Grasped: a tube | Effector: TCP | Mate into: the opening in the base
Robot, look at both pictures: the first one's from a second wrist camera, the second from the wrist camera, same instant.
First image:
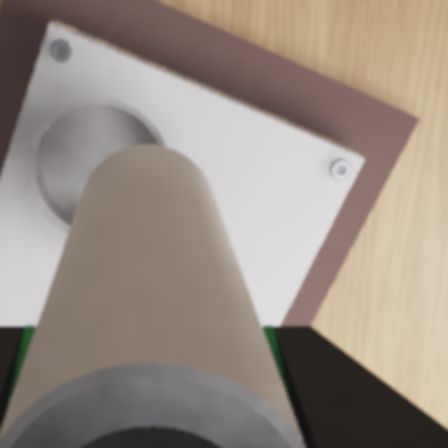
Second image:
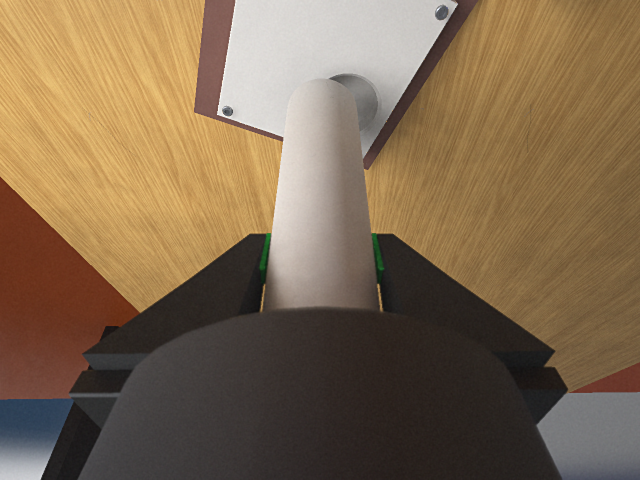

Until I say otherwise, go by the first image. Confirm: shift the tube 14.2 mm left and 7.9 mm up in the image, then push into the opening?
Yes. It's already straight, so go ahead.
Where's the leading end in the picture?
[148, 214]
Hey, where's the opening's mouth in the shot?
[99, 172]
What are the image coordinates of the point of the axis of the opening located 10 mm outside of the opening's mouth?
[97, 179]
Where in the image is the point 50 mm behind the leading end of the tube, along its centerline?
[148, 273]
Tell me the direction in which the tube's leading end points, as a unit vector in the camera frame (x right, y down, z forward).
[-0.02, -0.42, 0.91]
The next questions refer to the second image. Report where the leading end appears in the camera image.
[322, 113]
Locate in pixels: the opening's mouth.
[346, 109]
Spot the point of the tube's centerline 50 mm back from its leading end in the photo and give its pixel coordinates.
[321, 174]
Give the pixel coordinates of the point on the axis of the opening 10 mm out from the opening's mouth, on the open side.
[346, 118]
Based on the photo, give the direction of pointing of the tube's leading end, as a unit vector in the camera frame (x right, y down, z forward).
[-0.01, -0.79, 0.61]
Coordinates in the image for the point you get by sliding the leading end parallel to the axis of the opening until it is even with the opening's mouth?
[322, 96]
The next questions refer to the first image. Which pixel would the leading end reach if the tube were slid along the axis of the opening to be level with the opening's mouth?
[148, 199]
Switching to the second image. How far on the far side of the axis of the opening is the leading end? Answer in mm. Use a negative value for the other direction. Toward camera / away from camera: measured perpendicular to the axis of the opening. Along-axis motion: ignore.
-8.8
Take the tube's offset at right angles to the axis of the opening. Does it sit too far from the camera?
No.
